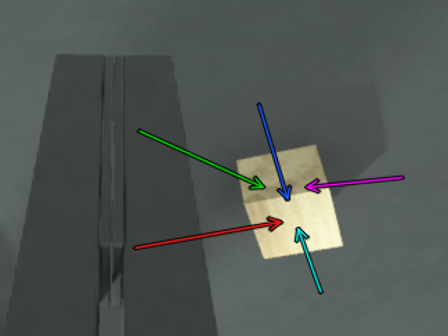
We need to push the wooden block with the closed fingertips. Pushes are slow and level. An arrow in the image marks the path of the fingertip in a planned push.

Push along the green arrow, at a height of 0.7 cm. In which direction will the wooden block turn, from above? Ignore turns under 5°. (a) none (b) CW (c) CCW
a
